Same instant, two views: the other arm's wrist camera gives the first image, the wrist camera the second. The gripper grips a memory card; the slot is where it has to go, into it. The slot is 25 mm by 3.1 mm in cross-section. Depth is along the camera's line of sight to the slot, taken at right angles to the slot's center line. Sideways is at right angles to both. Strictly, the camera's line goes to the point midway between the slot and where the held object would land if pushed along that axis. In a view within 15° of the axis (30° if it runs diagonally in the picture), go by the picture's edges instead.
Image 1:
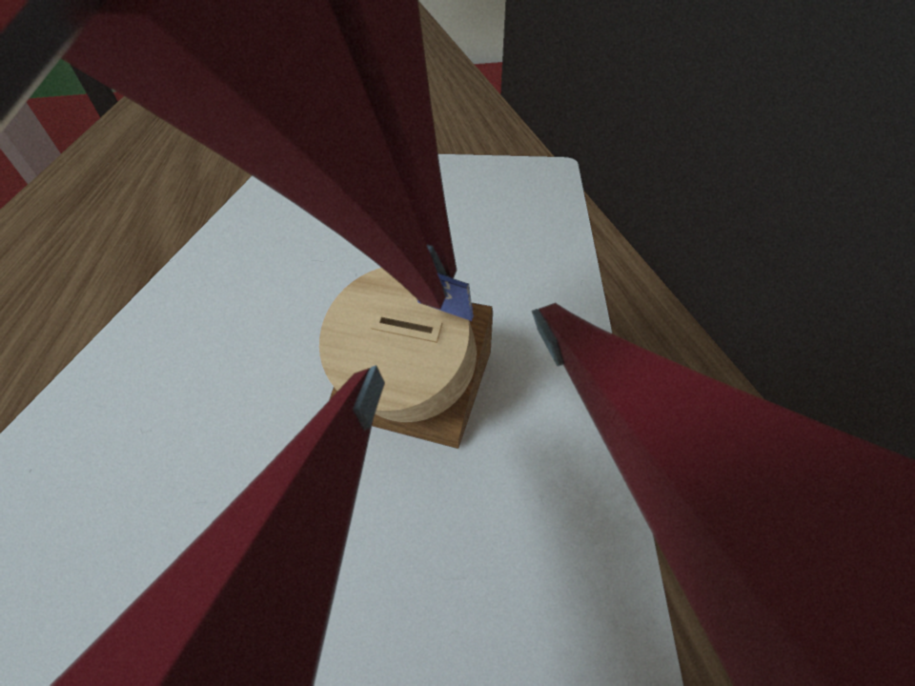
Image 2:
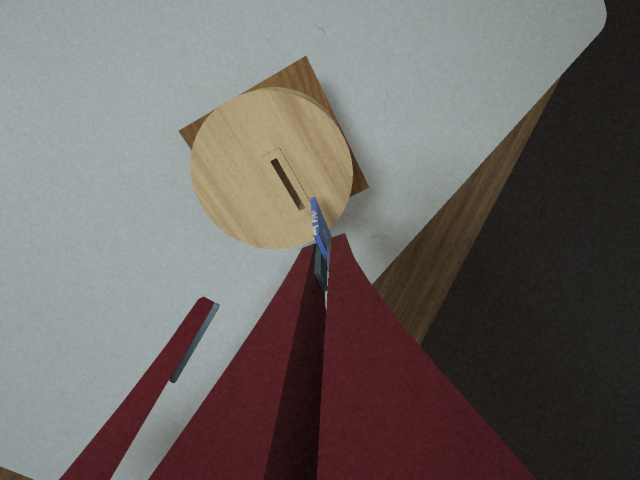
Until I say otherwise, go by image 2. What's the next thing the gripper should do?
Tilt the memory card's back end 3 deg toward the viewer, pivoting on its leading end. Turn it 7 deg anticlockwise, as seen from its back end. Shift the memory card 15.1 mm to the left and 12.3 mm toward the viewer. Then guide it straight in.
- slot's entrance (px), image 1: [405, 325]
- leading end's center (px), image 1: [445, 309]
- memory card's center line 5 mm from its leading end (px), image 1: [444, 305]
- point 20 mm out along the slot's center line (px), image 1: [393, 307]
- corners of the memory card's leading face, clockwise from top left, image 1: [420, 298], [473, 316], [471, 321], [418, 303]
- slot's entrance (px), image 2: [288, 185]
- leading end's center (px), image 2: [322, 221]
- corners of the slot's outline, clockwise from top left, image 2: [270, 161], [276, 157], [305, 207], [299, 211]
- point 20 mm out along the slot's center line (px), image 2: [285, 200]
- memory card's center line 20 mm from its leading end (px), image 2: [326, 245]
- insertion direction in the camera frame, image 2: [-0.04, -0.43, 0.90]
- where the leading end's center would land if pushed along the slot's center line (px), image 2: [322, 213]
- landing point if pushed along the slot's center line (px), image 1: [449, 318]
